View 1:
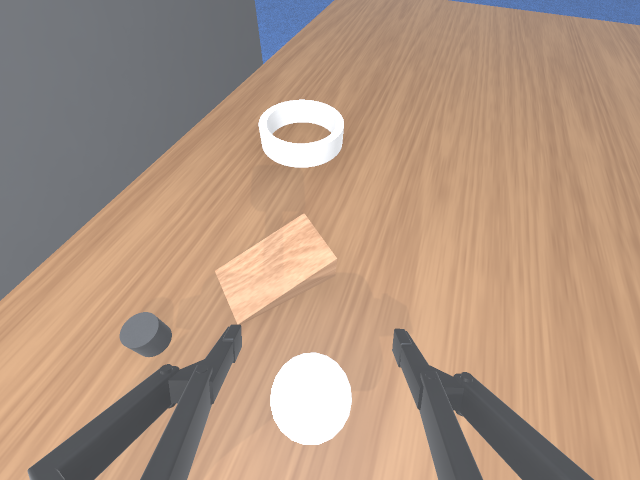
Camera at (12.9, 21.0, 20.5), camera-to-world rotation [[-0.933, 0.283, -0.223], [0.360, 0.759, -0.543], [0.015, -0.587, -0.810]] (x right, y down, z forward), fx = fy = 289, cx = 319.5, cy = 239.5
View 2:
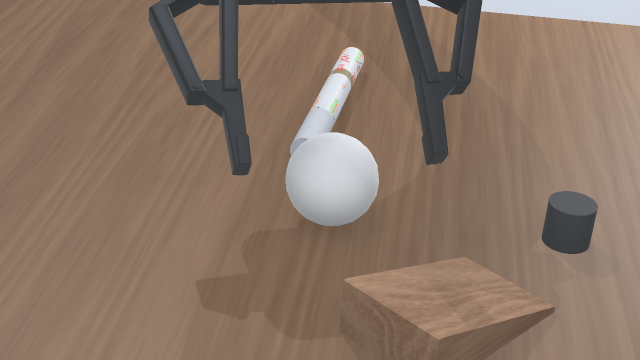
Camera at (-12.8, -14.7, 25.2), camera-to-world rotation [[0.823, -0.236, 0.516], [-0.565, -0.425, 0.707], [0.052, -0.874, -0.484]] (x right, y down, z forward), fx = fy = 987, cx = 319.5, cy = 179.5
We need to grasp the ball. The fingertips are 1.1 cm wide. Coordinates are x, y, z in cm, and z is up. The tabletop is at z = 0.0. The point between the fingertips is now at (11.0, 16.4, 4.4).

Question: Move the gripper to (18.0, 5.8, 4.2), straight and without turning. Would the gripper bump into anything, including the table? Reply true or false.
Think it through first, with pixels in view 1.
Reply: Path of the gripper's tip: (317, 337) to (171, 233)
Height above the table: 4.4 cm to 4.2 cm
Nothing is in the way.
Answer: false

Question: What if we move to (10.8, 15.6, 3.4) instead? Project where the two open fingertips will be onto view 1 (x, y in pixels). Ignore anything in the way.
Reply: (246, 328) and (385, 332)

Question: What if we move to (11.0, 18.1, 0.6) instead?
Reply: (260, 381) and (393, 384)
